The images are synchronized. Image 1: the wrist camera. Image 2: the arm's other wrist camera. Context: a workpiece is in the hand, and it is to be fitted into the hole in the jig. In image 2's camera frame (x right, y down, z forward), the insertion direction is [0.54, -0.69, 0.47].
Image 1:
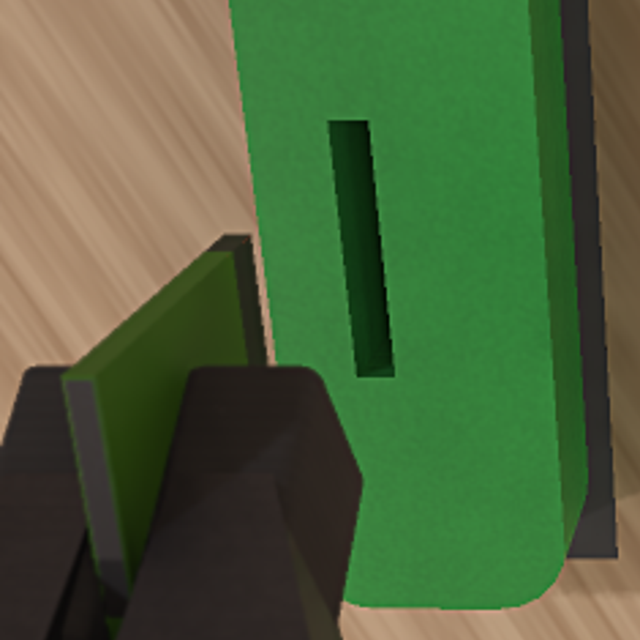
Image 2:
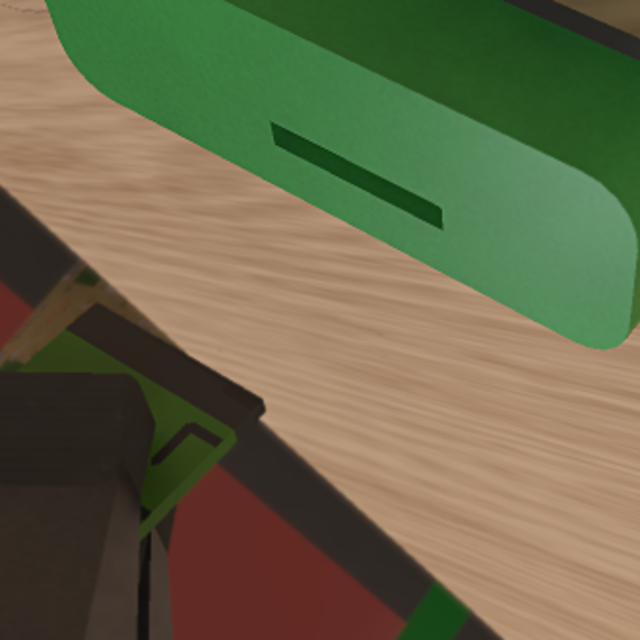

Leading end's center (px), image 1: (258, 377)
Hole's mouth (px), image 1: (362, 252)
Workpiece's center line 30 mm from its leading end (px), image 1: (119, 537)
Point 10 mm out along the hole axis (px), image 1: (335, 284)
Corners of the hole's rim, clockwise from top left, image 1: (327, 120), (368, 120), (395, 378), (356, 377)
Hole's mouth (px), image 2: (355, 175)
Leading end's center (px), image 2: (180, 354)
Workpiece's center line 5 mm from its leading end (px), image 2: (148, 384)
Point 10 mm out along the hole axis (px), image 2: (302, 225)
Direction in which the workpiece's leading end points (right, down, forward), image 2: [0.54, -0.69, 0.47]
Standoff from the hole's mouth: 31.9 mm
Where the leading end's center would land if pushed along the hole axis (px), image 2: (362, 181)
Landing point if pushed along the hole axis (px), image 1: (357, 262)
